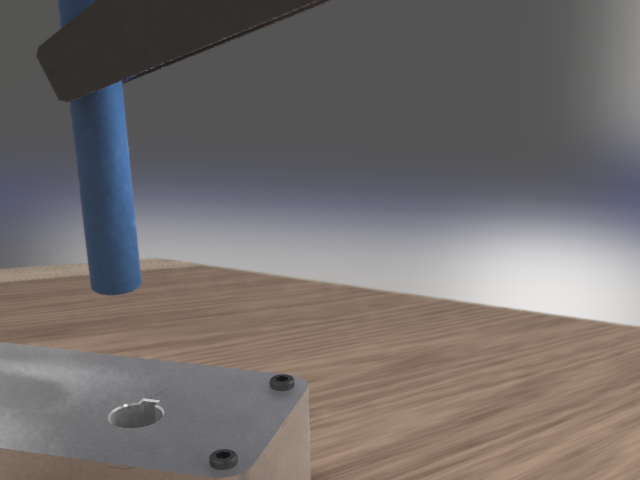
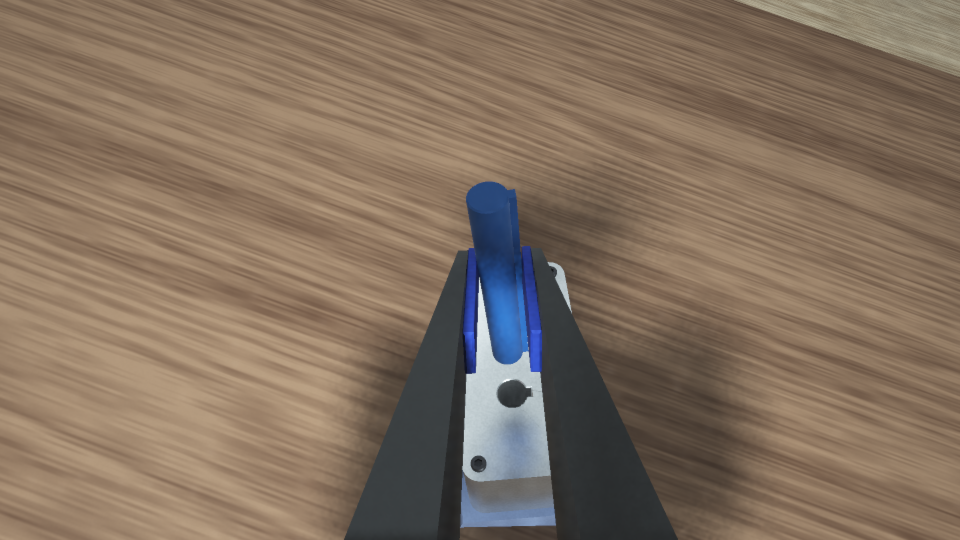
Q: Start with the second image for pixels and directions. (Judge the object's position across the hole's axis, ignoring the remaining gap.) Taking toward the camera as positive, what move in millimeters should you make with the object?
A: 1 mm
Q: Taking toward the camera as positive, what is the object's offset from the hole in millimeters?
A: -1 mm
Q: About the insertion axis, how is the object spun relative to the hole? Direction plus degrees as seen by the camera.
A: CCW 2.5°
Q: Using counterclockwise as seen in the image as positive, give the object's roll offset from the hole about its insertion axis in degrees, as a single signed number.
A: 2.5
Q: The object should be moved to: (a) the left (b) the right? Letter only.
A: b
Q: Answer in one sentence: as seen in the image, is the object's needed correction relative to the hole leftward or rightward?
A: Its needed correction is rightward.
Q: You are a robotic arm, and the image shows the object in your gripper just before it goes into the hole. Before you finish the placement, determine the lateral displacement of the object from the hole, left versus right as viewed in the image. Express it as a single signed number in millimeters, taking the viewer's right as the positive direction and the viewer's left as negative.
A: -1 mm
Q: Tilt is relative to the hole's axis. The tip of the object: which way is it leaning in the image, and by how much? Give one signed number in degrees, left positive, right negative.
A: -2.7°
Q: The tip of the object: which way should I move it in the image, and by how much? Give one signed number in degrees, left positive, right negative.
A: 2.7°
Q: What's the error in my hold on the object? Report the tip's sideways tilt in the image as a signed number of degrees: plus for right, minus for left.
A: 2.7°
